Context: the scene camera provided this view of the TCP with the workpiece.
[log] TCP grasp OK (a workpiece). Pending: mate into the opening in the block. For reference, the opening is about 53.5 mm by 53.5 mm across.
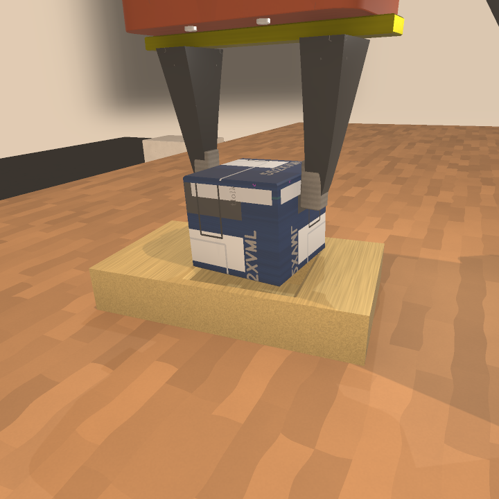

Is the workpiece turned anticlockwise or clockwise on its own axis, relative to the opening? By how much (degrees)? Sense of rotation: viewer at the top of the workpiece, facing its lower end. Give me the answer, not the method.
Clockwise, 11 deg

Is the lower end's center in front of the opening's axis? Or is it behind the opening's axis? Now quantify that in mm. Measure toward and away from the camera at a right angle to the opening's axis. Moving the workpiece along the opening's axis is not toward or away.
Behind, 0.7 mm

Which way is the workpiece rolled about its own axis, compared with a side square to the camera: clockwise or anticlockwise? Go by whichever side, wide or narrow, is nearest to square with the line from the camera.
Clockwise

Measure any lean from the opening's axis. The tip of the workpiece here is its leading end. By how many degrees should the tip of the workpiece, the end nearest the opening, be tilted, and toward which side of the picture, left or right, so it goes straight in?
2° to the left
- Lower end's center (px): (261, 257)
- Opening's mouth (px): (257, 263)
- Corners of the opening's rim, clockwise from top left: (187, 277), (231, 239), (318, 250), (292, 294)
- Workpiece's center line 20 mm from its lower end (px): (259, 221)
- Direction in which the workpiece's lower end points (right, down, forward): [0.05, 0.93, 0.37]
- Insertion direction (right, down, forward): [0.02, 0.92, 0.39]
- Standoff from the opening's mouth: 2.7 mm
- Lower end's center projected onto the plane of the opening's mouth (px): (261, 262)
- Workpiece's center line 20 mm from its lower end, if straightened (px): (260, 221)
